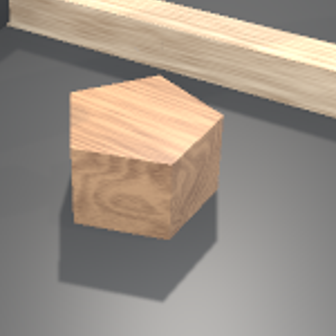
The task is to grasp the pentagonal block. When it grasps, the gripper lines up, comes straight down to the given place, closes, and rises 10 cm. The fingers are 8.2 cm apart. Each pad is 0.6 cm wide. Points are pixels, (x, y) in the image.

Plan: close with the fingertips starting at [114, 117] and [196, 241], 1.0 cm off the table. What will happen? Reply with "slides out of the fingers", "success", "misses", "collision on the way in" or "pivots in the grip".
success
